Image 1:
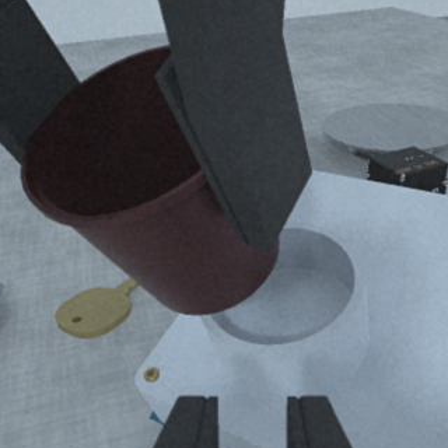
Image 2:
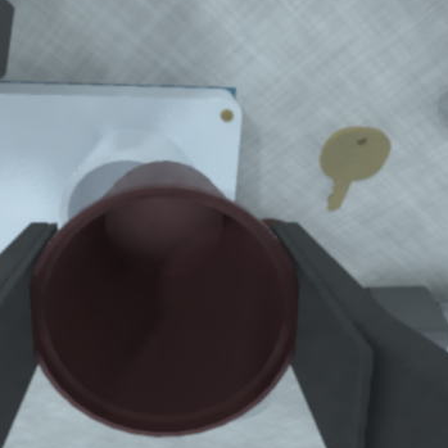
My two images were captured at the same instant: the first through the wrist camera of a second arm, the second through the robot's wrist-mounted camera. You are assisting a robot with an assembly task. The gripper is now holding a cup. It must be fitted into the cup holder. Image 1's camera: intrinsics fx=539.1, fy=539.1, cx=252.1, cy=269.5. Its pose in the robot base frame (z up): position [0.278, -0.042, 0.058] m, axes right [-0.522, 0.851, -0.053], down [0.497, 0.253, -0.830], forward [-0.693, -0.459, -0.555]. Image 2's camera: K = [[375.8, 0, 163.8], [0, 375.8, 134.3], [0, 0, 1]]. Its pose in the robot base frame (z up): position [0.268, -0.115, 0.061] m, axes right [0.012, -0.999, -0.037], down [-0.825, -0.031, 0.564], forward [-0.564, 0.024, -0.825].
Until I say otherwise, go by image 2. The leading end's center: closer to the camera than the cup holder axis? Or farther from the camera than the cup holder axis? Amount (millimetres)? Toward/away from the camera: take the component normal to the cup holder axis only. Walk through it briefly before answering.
Image 2: leading end at (164, 220), cup holder at (128, 217)
Image 1: leading end at (211, 254), cup holder at (278, 281)
Let g be the gap along the axis, d the offset away from image 2's camera, and s the offset to the right in image 2
s ≈ 10.6 mm
In image 2 it looks -1.3 mm out along the axis: 0.52 g + 0.85 d - 0.07 s = -1.3
In image 1 it looks -14.2 mm across the axis (right is positive): 0.72 d - 0.69 s = -14.2
Solving: g = 14.6 mm, d = -9.6 mm
Final answer: 9.6 mm closer
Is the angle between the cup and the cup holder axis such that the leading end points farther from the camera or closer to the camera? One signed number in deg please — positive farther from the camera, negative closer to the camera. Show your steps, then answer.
If it were straight, the cup would be seen about 31° from end-on
It's seen about 23° from end-on
Its tail end leans 31 - 23 = 8° closer to the camera, so its leading end points farther from the camera
Final answer: 8
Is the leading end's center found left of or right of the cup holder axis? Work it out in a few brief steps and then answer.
Leading end at (164, 220), cup holder at (128, 217)
Gap along the axis ≈ 14.5 mm
Pushed straight in, it lands at (165, 196)
Its miss has a component of 33.3 px right
Scale that way ≈ 3.14 px/mm
Offset = 33.3 / 3.14 = 10.6 mm
Final answer: right
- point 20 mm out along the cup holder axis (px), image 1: (264, 226)
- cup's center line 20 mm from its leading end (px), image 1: (179, 201)
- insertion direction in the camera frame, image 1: [0.20, 0.66, 0.73]
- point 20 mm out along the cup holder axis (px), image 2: (119, 255)
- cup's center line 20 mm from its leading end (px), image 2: (164, 255)
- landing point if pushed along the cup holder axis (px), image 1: (225, 291)
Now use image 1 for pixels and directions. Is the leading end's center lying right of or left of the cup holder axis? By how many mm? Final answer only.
14.1 mm left
